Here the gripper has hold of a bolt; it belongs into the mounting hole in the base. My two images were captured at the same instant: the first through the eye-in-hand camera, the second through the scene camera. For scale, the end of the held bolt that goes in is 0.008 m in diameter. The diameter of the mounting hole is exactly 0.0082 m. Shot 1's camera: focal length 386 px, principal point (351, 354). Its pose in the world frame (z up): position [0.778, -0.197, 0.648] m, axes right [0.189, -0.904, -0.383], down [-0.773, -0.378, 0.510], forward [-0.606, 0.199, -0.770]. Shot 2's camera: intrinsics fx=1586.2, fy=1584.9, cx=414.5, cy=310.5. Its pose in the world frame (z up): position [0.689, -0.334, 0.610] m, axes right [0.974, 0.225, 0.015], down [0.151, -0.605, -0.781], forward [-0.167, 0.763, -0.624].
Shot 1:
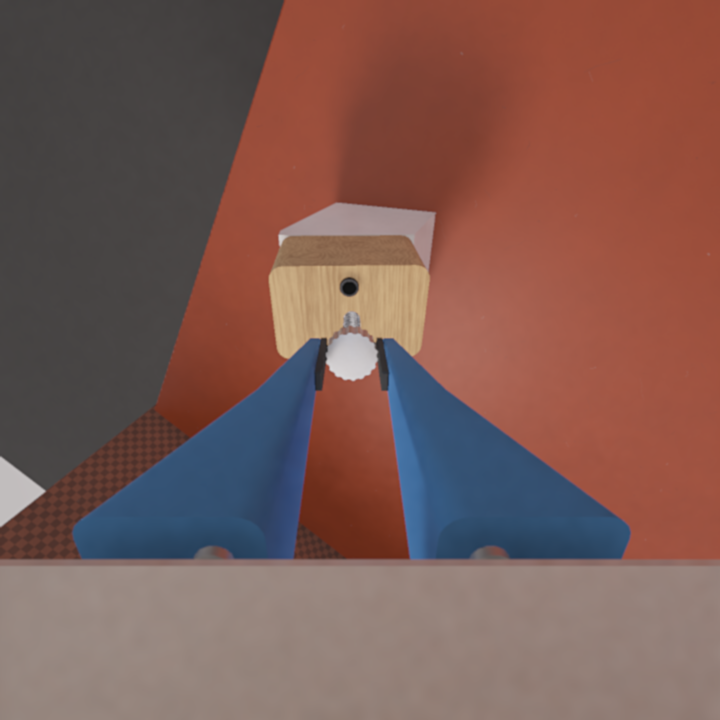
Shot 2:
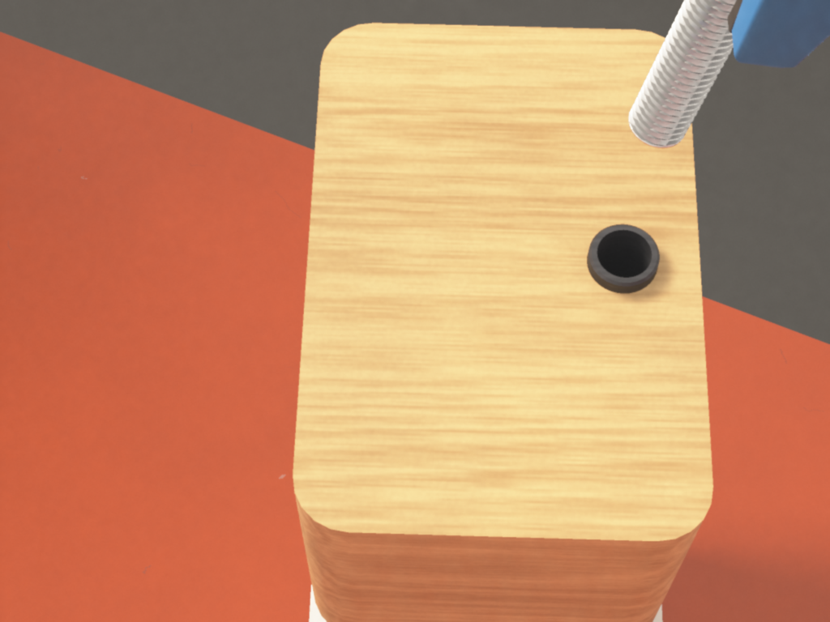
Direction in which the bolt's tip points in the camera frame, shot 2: [-0.17, 0.47, 0.87]
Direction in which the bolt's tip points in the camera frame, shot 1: [0.00, -0.41, 0.91]
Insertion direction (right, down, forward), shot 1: [-0.04, -0.55, 0.83]
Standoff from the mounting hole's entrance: 35 mm
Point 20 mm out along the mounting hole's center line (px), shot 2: (641, 184)
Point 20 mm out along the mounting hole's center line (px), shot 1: (350, 304)
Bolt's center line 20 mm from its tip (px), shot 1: (351, 334)
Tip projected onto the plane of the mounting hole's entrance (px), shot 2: (624, 253)
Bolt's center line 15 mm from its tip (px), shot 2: (693, 54)
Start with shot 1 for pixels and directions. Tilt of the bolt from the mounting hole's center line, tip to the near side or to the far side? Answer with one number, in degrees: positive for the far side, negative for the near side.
10
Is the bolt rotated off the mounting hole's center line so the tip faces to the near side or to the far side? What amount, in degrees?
10° to the far side
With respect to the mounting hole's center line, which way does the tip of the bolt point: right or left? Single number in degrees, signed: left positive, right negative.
-1
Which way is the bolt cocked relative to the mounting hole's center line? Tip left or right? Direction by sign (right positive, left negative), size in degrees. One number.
1
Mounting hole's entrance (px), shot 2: (624, 253)
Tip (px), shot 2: (656, 124)
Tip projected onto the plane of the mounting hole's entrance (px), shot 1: (349, 288)
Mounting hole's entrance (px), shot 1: (349, 288)
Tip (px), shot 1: (351, 318)
